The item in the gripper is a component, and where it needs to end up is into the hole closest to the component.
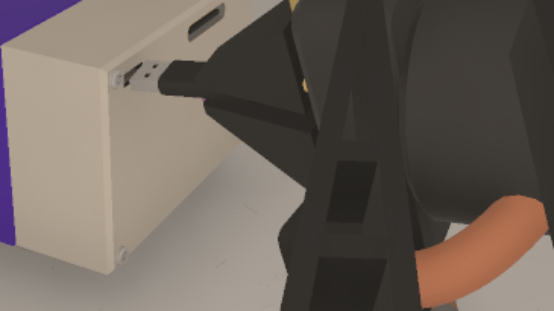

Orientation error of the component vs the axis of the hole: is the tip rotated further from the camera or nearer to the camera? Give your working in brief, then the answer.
If it were straight, the component would be seen about 61° from end-on
It's seen about 55° from end-on
Its tail end leans 61 - 55 = 6° nearer to the camera, so its tip points further from the camera
Answer: Further
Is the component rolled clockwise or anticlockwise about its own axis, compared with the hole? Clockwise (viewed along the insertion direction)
Anticlockwise
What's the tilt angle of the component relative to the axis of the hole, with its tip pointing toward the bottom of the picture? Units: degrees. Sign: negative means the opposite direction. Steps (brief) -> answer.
Tip at (139, 75)
20 mm back along its center line: (188, 78)
If it were straight, that would be at (190, 87)
The difference has a component of 7.9 px toward the top of the picture
At about 3.02 px/mm, that's 7.9 / 3.02 = 2.6 mm
Its tail end leans asin(2.6 / 20) = 7° that way, so its tip points toward the bottom of the picture
Answer: 7
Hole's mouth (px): (133, 74)
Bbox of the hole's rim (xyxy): [123, 61, 142, 88]
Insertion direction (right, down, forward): [-0.91, -0.17, 0.39]
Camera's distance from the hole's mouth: 34.1 cm
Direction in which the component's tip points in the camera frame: [-0.88, -0.02, 0.48]
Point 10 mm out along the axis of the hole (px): (158, 80)
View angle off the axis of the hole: 61°
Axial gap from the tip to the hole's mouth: 1.9 mm
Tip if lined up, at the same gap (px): (138, 75)
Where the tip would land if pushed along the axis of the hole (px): (134, 74)
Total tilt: 10°
